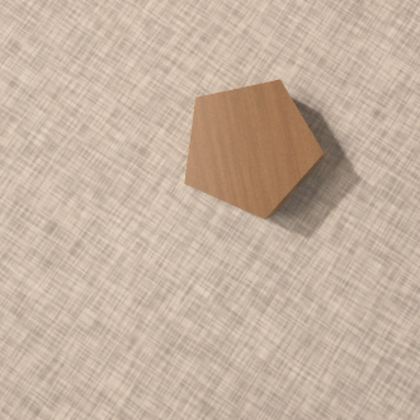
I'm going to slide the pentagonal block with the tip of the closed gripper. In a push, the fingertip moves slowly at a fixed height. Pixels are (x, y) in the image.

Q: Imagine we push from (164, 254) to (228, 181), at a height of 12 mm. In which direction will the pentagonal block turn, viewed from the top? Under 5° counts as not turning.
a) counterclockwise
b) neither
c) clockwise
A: b
